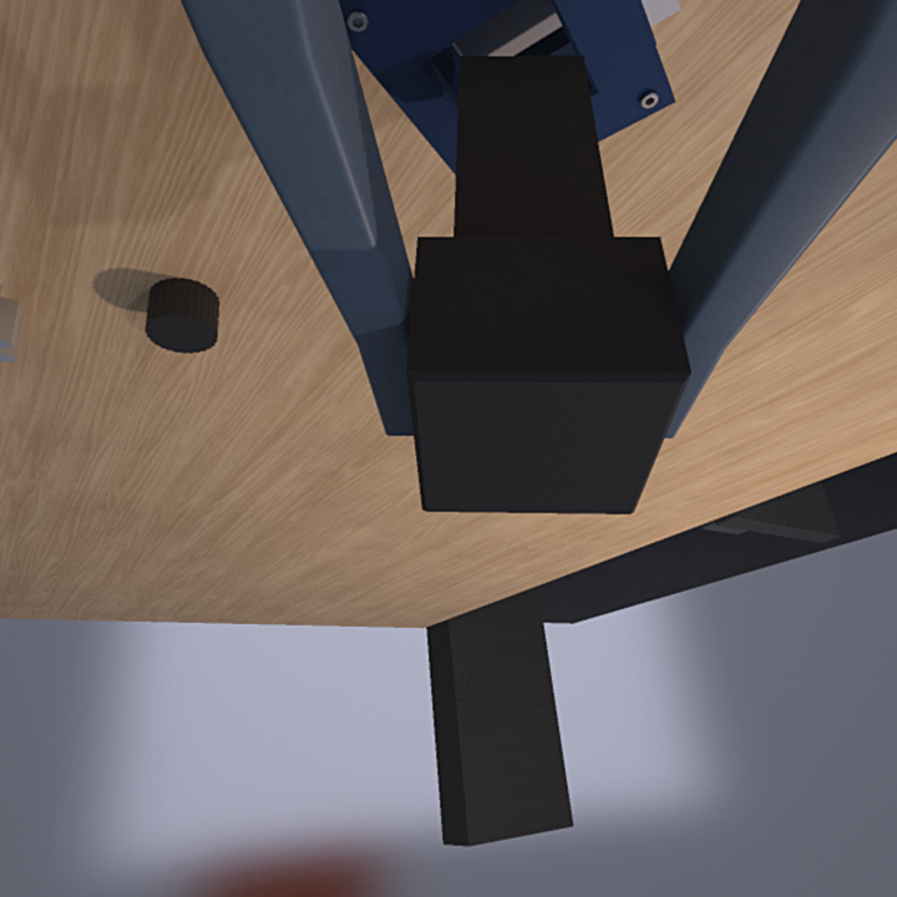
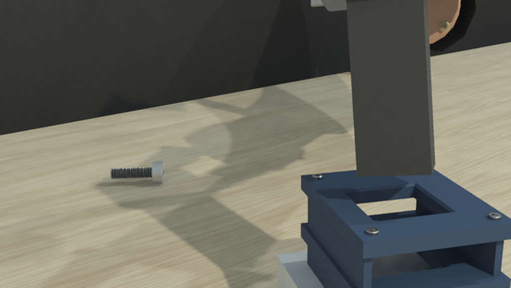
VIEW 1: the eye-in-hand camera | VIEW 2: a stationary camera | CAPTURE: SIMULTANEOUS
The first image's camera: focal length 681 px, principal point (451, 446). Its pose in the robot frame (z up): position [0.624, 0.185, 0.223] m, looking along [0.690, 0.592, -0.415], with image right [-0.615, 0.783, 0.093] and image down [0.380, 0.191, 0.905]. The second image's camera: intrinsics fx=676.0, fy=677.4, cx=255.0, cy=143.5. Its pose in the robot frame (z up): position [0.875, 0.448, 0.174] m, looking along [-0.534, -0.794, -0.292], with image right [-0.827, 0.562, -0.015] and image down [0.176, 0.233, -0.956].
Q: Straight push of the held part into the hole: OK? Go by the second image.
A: Not yet. Swing the held part's tail end 6° right and 11° closer to the camera, pivoting on its tip. Turn it 31° counterclockwise, as seen from its tail end. Then push it straight in.
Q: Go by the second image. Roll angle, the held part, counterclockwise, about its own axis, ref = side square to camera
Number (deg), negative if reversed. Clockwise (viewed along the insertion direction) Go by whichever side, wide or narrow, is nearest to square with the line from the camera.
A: -6
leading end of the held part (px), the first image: (517, 115)
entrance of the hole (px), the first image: (511, 78)
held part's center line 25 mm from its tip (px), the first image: (521, 179)
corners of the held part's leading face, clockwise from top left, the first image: (459, 56), (583, 55), (568, 167), (460, 167)
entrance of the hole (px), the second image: (396, 200)
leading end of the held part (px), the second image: (397, 170)
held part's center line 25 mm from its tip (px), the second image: (393, 104)
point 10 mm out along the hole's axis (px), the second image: (397, 176)
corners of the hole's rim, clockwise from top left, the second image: (344, 191), (414, 183), (452, 211), (375, 220)
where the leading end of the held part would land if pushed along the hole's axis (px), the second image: (395, 200)
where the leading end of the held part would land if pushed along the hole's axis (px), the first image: (510, 79)
